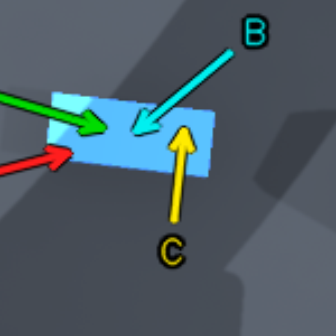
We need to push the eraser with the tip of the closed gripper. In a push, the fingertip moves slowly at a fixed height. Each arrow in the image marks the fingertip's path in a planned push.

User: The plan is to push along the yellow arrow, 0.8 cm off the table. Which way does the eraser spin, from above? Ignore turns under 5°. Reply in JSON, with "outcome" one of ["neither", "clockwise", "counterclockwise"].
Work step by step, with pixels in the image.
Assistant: The push goes from (174, 219) to (184, 130).
In the image, it goes mostly up.
The center of mass is at (129, 135).
The push's line passes right of the center of mass.
Pushing up, right of the center of mass, turns it counterclockwise.
Answer: {"outcome": "counterclockwise"}
